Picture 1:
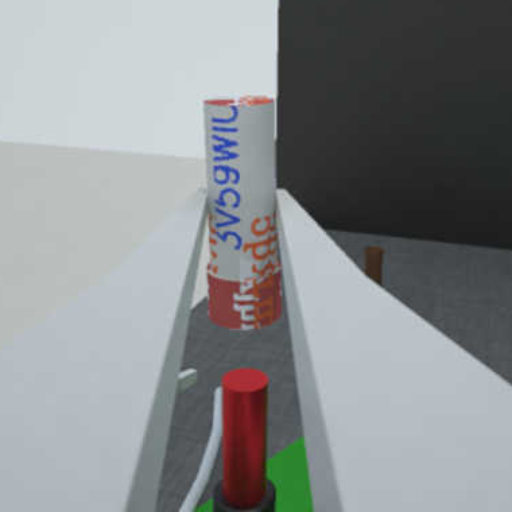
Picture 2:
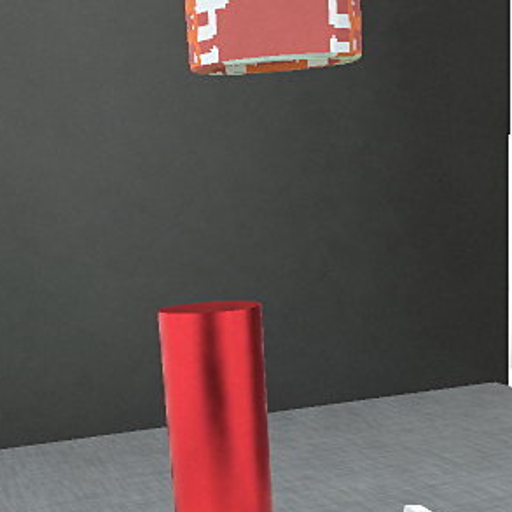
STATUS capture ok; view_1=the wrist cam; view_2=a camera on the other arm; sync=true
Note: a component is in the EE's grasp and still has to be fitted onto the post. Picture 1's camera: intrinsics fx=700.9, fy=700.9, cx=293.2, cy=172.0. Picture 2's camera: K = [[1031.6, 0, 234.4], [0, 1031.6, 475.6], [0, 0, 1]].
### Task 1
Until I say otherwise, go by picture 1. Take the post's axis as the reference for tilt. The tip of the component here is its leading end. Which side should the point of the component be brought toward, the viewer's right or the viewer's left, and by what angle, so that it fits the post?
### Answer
The viewer's left, 2°
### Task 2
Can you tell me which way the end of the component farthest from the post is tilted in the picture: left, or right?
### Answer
Left
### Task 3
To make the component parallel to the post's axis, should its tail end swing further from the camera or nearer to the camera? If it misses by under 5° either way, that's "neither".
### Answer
neither
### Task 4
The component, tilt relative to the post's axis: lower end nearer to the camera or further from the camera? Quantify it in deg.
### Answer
further, 1°
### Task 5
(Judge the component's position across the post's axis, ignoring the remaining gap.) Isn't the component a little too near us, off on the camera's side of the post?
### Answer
Yes
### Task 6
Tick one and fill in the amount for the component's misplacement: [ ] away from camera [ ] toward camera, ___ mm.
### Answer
Toward camera, 12.9 mm
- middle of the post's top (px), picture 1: (245, 379)
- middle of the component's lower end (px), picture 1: (245, 313)
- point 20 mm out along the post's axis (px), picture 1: (245, 304)
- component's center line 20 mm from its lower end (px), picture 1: (242, 228)
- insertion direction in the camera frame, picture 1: [-0.02, 0.97, 0.22]
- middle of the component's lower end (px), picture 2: (276, 66)
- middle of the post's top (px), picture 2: (209, 307)
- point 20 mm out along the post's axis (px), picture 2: (195, 116)
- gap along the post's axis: 23.3 mm
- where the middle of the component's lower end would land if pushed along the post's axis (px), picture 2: (288, 312)
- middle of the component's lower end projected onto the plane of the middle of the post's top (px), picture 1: (244, 408)
